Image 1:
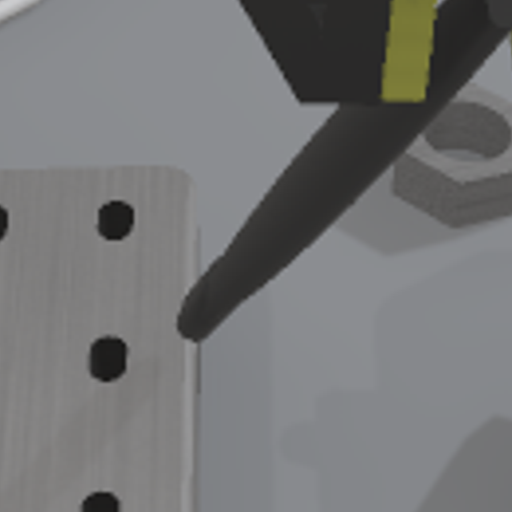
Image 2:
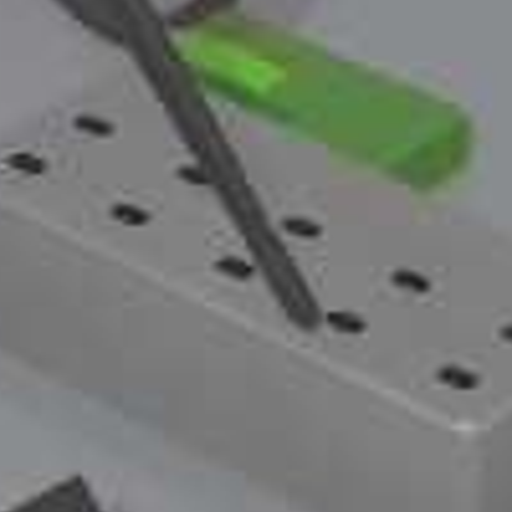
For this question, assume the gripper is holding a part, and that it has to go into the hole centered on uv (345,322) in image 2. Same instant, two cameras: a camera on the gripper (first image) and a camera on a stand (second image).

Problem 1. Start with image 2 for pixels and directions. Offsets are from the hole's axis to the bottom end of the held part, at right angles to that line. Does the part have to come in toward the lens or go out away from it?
out
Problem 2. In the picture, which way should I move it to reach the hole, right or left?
right
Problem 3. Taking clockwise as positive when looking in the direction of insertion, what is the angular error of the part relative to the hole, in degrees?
16°
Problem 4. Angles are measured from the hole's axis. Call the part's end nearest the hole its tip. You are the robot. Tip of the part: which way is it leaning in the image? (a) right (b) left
a
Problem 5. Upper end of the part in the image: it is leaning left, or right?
left
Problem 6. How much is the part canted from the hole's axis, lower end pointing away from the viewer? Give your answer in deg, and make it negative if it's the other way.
-6
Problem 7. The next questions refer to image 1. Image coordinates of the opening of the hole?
(108, 358)
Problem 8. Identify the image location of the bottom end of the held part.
(193, 319)
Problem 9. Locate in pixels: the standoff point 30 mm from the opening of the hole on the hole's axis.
(84, 135)
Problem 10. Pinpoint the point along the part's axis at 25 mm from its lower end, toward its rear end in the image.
(260, 245)
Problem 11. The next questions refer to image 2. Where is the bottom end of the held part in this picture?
(310, 325)
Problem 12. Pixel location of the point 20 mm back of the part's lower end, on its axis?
(236, 196)
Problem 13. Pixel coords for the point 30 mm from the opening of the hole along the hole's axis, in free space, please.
(350, 117)
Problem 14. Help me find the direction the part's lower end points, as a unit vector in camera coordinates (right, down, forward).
[0.45, 0.83, 0.34]
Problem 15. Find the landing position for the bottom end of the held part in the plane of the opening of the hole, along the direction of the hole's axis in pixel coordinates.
(310, 353)
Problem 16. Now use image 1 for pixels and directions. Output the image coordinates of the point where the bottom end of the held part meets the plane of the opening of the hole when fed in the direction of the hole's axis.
(194, 347)
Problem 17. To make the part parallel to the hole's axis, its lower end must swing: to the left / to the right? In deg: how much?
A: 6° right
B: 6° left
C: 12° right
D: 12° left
C
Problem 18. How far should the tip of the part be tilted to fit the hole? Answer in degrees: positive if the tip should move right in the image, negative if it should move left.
+12°
